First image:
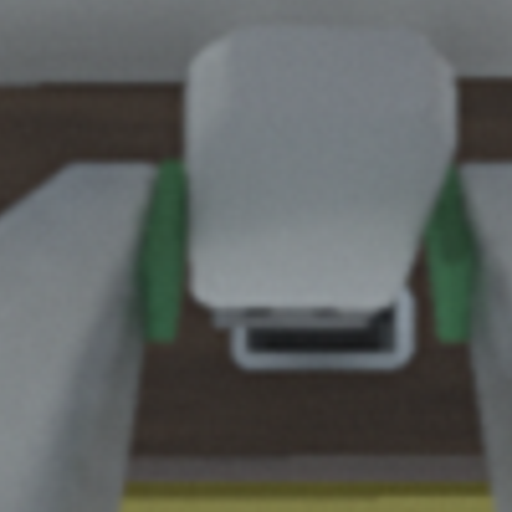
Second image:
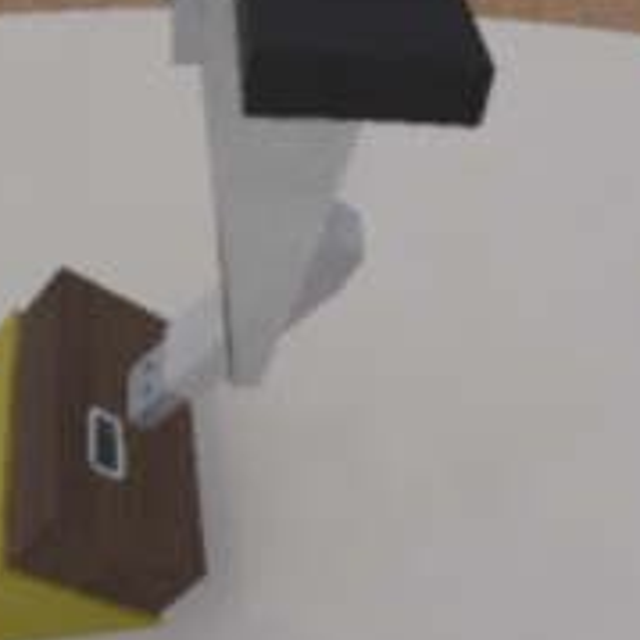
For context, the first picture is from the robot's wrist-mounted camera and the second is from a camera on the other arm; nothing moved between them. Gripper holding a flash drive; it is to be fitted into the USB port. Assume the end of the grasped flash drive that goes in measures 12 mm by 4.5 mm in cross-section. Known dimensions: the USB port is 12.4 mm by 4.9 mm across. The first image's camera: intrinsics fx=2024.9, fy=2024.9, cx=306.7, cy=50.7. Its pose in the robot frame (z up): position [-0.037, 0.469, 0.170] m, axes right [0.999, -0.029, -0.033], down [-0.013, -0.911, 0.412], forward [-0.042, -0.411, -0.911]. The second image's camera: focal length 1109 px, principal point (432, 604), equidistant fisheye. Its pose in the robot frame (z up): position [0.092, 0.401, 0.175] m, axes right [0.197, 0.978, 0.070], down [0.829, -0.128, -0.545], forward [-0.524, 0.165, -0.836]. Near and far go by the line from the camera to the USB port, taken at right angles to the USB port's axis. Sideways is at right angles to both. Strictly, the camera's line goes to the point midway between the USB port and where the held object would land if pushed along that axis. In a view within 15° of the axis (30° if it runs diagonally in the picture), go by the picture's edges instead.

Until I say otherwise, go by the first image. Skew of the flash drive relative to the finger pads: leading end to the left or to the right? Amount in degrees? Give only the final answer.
Left, 3°
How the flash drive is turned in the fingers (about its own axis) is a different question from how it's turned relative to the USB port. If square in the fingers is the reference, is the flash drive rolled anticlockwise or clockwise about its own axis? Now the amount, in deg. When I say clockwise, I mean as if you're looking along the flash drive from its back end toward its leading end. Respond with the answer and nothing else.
0°
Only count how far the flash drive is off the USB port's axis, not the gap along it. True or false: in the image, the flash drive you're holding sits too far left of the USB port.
True
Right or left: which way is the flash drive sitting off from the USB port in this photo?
left
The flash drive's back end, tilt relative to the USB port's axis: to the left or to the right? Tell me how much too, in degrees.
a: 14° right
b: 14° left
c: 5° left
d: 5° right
d
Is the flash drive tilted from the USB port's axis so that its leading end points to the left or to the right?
Left
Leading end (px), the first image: (289, 299)
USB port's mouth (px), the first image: (322, 324)
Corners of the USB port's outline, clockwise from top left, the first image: (247, 295), (397, 294), (397, 353), (246, 354)
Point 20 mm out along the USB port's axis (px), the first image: (311, 270)
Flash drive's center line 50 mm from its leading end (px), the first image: (325, 86)
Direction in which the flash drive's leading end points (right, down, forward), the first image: [-0.05, 0.35, 0.94]
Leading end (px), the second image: (138, 400)
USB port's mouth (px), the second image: (106, 442)
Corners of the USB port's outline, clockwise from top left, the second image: (94, 412), (116, 422), (118, 473), (95, 464)
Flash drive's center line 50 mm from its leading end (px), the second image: (340, 236)
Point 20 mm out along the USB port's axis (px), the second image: (172, 376)
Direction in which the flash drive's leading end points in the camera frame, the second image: [-0.75, 0.40, 0.52]
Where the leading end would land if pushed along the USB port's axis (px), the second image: (105, 434)
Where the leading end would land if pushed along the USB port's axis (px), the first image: (296, 325)
